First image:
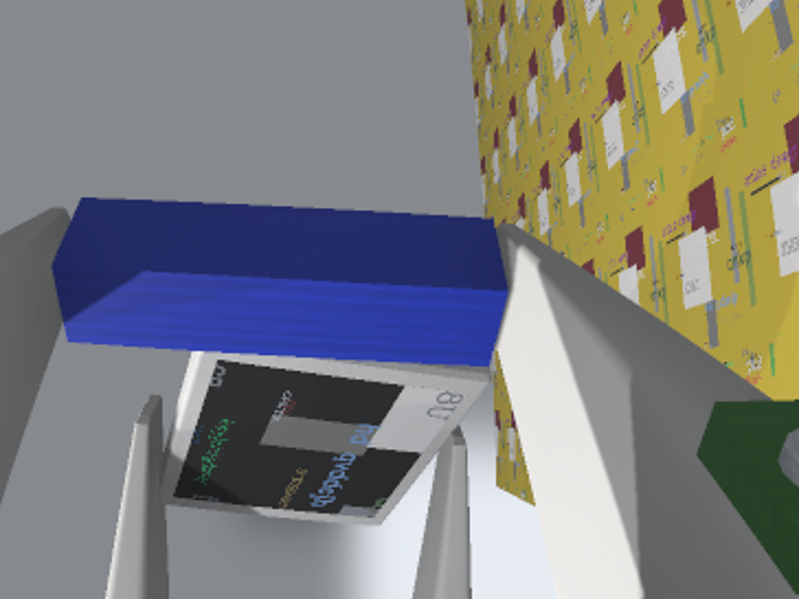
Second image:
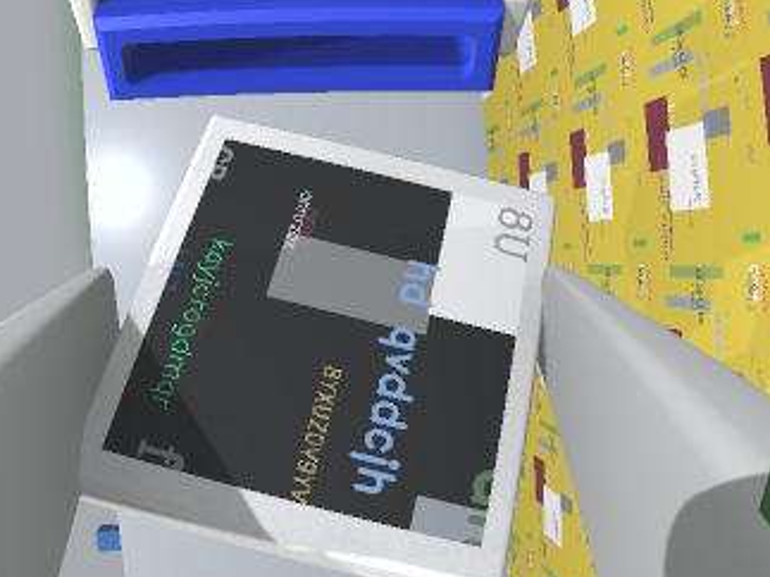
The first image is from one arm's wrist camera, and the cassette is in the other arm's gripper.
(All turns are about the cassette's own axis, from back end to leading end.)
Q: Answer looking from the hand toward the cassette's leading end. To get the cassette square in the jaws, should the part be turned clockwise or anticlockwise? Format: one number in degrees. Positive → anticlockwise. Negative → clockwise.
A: +5
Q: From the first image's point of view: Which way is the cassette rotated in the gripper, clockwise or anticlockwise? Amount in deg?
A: Anticlockwise, 5 degrees
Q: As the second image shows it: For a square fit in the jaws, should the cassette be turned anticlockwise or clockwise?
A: Anticlockwise
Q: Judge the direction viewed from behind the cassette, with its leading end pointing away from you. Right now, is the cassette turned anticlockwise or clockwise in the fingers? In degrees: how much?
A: Clockwise, 5 degrees
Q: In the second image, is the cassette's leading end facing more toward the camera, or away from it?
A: Away
